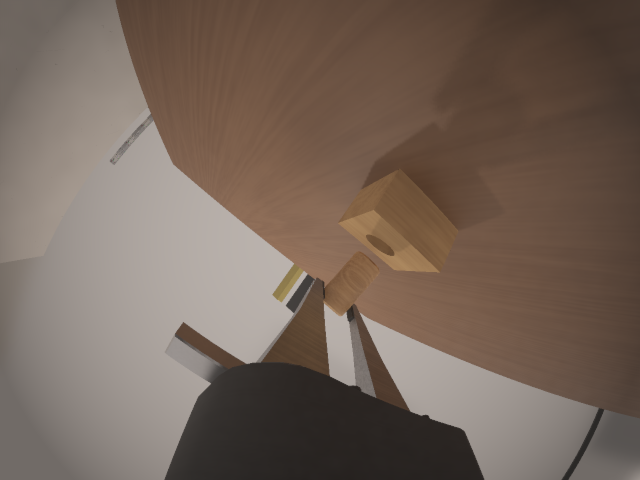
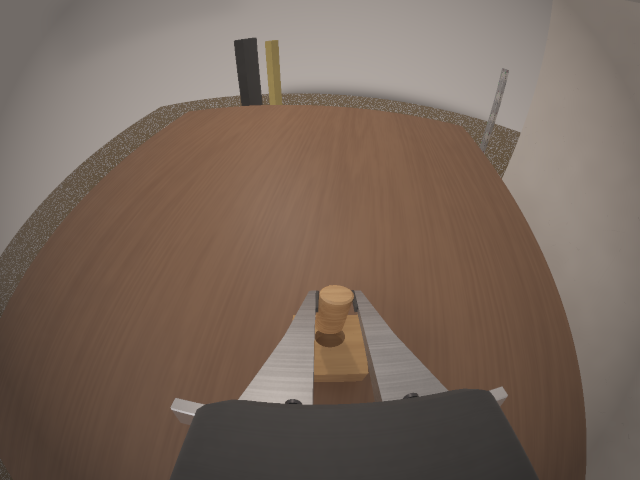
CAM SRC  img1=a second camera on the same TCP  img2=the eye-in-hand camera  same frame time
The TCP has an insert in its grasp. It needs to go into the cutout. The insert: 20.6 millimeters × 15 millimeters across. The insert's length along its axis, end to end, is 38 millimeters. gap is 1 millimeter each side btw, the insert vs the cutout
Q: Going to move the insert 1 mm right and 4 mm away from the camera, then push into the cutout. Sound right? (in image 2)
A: No. That move goes the wrong way. Tilt the insert's rear end 5 deg left and 8 deg toward the camera, pivoting on its leading end. Shift the insert 1 mm right and 4 mm toward the camera. Then guide it straight in.
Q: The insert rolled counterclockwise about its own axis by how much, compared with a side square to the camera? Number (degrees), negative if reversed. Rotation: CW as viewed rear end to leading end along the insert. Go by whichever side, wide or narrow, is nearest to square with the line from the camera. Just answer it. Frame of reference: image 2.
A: 14
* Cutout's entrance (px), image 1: [380, 245]
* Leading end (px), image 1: [369, 261]
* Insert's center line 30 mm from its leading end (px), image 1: [337, 297]
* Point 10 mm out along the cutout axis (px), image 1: [372, 258]
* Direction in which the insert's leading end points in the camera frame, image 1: [0.67, -0.73, 0.14]
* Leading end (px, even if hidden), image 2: [328, 325]
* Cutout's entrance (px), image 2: [329, 336]
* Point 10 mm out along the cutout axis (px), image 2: [330, 331]
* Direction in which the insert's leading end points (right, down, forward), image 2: [-0.10, 0.76, 0.64]
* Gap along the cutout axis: 11 mm
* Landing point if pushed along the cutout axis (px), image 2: [328, 331]
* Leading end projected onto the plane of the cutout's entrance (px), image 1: [377, 246]
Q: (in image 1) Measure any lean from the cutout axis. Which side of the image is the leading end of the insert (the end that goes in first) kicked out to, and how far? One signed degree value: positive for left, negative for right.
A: -8°
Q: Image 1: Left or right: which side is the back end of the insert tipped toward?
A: Left
